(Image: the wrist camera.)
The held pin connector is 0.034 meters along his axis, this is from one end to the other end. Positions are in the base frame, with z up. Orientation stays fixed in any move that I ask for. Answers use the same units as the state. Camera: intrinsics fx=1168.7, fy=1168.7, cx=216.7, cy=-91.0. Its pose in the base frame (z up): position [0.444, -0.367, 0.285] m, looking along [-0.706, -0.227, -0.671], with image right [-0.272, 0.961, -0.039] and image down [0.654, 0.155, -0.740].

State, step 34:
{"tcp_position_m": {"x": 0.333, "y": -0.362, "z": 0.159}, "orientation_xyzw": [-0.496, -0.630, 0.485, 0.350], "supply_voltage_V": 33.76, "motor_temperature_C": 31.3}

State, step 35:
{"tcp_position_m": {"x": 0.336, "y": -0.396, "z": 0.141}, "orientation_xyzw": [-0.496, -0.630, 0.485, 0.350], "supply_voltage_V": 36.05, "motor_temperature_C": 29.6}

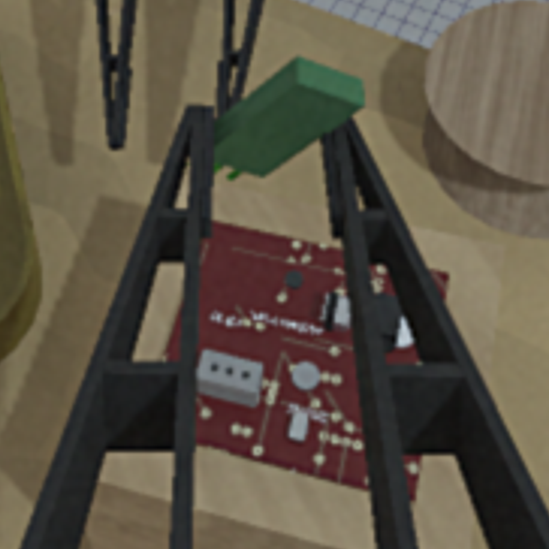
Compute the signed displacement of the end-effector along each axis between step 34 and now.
{"x": 0.003, "y": -0.034, "z": -0.018}

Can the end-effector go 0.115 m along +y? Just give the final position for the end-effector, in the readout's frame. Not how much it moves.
{"x": 0.336, "y": -0.281, "z": 0.141}

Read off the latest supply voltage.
36.05 V
